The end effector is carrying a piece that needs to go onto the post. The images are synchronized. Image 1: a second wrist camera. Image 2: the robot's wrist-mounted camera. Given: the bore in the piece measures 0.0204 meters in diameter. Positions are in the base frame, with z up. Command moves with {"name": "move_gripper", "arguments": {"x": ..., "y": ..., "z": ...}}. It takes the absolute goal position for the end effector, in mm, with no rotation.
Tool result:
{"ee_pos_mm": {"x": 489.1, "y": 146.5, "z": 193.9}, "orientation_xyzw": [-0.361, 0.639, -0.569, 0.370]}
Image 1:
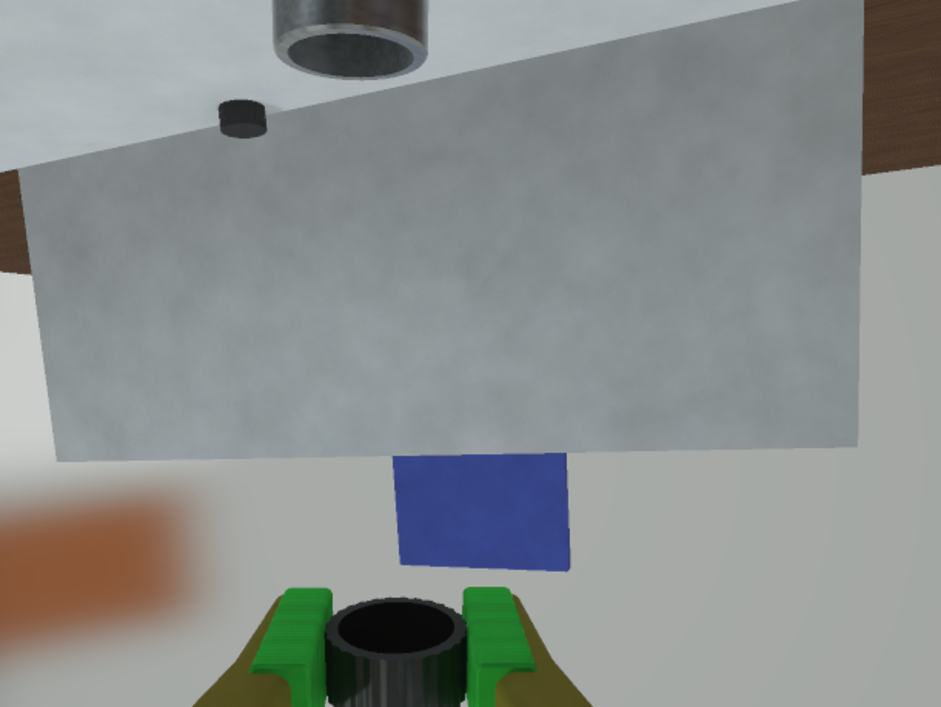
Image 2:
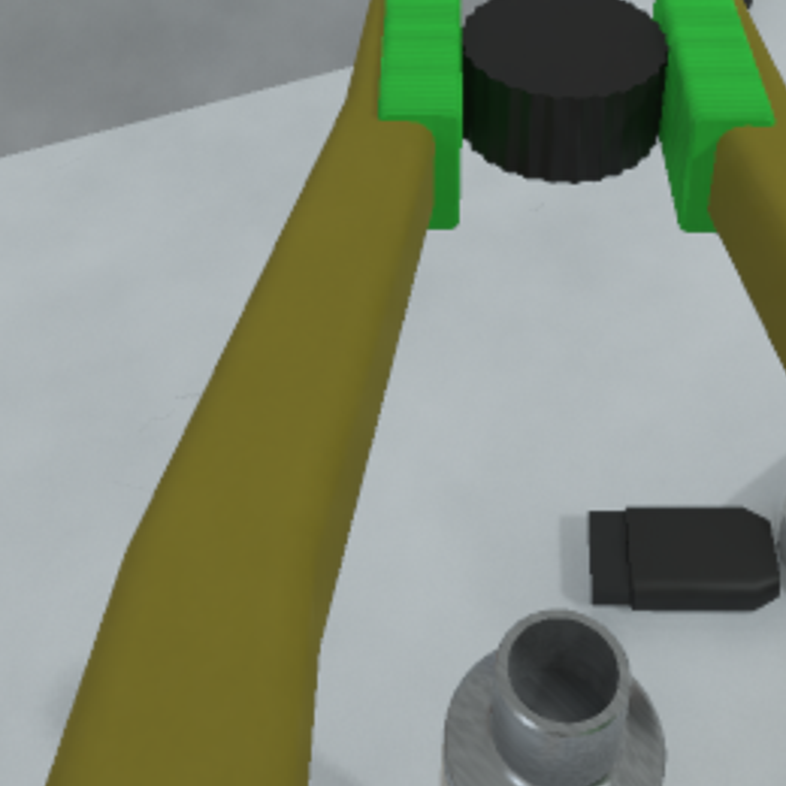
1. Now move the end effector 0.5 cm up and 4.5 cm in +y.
{"name": "move_gripper", "arguments": {"x": 489.1, "y": 191.5, "z": 198.9}}
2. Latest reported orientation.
[-0.361, 0.639, -0.569, 0.370]
